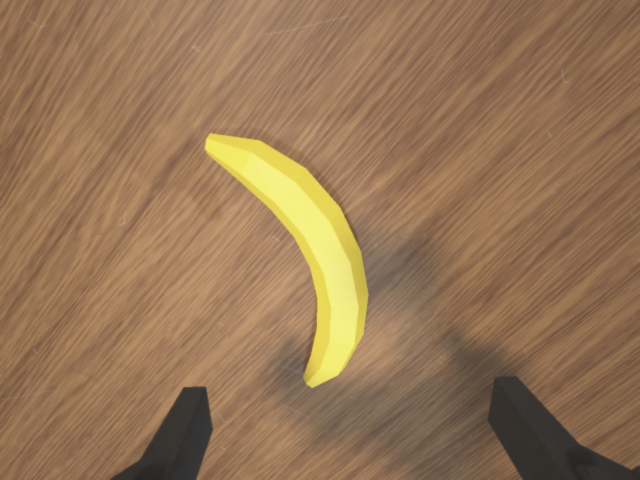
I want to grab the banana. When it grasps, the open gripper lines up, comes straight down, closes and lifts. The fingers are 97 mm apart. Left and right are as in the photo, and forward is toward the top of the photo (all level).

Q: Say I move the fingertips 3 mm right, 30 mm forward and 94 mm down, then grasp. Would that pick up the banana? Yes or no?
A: Yes

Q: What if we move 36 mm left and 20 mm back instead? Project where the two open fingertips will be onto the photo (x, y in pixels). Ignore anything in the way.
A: [114, 455] and [382, 446]
